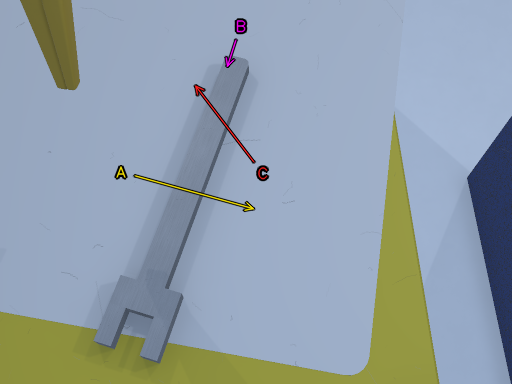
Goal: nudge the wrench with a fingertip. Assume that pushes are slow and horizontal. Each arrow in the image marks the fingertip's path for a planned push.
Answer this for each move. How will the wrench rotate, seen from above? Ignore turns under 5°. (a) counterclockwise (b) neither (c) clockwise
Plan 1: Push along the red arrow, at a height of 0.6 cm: a
